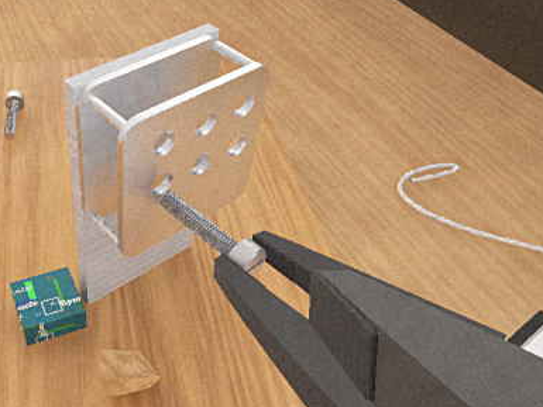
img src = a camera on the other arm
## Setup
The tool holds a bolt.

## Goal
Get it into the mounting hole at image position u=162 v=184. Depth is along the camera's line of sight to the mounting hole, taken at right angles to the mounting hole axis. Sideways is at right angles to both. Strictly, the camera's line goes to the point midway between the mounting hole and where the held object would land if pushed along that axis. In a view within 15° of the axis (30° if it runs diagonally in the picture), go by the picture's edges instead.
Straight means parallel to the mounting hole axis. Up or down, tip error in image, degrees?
Down 3°
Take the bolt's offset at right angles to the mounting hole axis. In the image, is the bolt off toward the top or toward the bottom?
Bottom
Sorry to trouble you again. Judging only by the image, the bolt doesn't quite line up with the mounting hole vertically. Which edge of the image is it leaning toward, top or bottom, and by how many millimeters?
Bottom, 4 mm
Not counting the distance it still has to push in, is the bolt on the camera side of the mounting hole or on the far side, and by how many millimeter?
On the far side, 9 mm.
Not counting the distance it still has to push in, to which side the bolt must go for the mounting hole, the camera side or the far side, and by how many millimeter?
To the camera side, 9 mm.
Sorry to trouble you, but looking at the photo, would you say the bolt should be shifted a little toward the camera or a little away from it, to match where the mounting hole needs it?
toward
